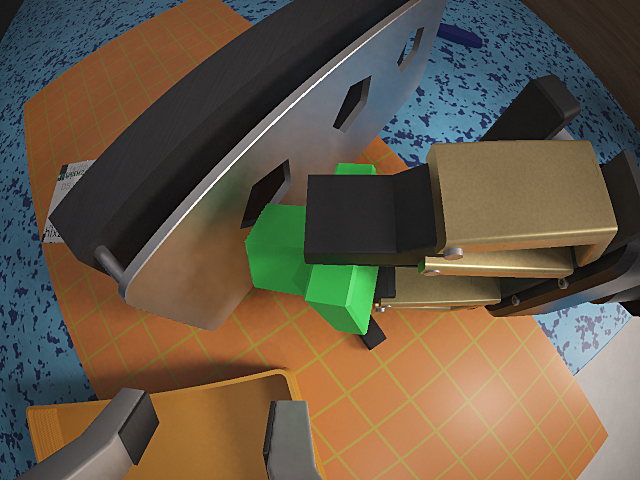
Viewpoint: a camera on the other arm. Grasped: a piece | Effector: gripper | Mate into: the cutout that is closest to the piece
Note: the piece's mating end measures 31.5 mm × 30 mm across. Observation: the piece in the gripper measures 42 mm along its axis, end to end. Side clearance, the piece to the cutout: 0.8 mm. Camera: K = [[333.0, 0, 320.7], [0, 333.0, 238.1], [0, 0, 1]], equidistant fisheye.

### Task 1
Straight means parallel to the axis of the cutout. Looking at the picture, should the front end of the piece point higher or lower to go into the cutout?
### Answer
higher

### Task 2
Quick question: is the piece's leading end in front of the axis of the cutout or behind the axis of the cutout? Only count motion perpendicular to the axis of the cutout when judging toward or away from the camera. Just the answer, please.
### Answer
In front

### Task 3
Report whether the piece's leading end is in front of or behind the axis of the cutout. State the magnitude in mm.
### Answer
2 mm in front

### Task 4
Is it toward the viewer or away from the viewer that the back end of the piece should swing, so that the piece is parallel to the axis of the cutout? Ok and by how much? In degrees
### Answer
9.9° away

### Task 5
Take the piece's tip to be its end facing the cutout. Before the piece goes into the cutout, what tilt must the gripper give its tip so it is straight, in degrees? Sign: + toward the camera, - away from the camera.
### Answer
+9.9°
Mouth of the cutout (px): [268, 196]
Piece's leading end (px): [263, 246]
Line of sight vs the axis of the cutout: 67.2°
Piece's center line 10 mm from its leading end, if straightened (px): [283, 261]
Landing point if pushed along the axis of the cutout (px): [242, 230]
